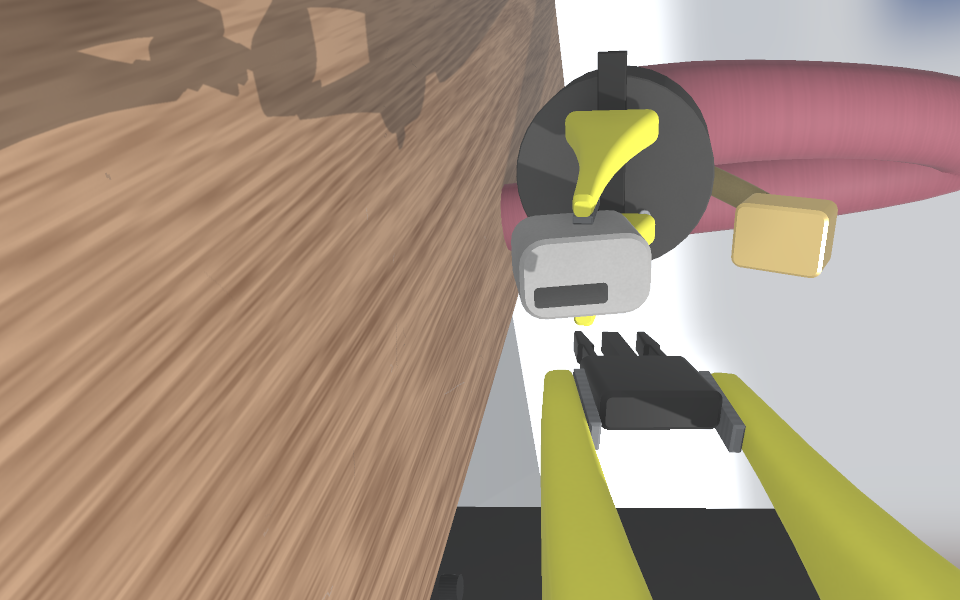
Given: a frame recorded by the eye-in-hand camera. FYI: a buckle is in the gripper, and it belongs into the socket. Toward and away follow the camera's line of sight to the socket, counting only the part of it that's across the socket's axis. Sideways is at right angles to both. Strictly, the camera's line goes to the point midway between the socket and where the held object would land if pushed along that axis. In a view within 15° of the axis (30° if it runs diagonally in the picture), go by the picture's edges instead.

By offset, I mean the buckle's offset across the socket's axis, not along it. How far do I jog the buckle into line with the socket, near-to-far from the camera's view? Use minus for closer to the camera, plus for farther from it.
-4 mm
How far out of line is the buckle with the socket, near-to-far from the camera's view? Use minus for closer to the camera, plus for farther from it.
+4 mm
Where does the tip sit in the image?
(608, 340)
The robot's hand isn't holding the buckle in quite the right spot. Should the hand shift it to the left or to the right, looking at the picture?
It should shift it to the left.
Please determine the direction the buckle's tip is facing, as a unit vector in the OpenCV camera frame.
[-0.05, -0.25, 0.97]
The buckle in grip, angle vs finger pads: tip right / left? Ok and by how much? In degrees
left, 2°
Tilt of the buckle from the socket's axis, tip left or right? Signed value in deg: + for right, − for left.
-4
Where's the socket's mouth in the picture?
(571, 295)
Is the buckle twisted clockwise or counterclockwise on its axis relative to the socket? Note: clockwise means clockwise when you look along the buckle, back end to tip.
clockwise
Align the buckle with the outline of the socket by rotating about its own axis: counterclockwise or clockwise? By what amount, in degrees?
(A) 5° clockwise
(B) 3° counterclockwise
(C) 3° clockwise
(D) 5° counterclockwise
D
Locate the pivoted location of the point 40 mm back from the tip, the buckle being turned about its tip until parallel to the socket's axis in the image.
(653, 428)
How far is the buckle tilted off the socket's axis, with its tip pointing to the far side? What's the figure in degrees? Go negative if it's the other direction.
7
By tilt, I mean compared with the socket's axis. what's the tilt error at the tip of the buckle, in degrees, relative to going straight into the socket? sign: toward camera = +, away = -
-7°
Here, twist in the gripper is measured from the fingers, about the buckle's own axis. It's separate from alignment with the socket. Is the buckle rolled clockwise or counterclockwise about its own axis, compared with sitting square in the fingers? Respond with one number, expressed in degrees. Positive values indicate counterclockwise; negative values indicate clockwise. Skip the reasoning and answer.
0
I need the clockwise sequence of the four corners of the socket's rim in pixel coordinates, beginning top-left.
(533, 288), (608, 282), (607, 303), (534, 308)
